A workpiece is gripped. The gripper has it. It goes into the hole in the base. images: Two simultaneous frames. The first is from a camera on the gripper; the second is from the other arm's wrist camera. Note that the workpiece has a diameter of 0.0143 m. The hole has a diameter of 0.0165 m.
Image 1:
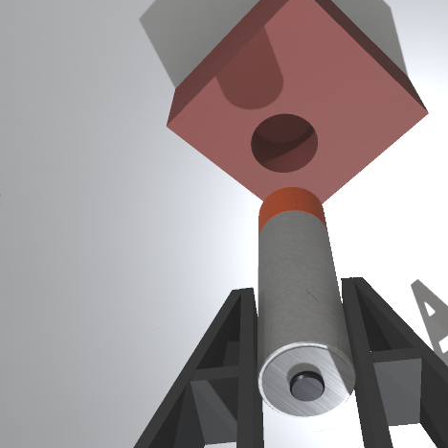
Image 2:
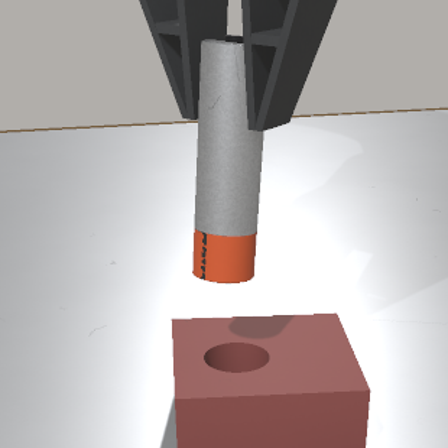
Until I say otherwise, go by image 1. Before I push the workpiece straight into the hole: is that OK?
No. Swing the workpiece's back end 7° to the far side, pivoting on its tip. Shift the workpiece 4.9 mm to the near side. Then guide it straight in.
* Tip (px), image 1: (291, 215)
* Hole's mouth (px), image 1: (284, 144)
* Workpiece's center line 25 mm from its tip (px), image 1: (297, 282)
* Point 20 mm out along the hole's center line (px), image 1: (289, 188)
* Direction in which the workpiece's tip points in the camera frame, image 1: [-0.03, -0.40, 0.92]
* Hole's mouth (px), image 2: (236, 357)
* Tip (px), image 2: (223, 275)
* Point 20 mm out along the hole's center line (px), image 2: (236, 282)
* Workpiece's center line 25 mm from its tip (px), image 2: (229, 165)
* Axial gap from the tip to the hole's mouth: 23.3 mm
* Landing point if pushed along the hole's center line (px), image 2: (224, 364)
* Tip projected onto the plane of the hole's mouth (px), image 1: (285, 161)
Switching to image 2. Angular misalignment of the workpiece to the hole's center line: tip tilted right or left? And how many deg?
4° left
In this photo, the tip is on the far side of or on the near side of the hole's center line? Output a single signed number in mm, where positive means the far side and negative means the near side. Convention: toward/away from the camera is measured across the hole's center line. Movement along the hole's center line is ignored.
-3.9
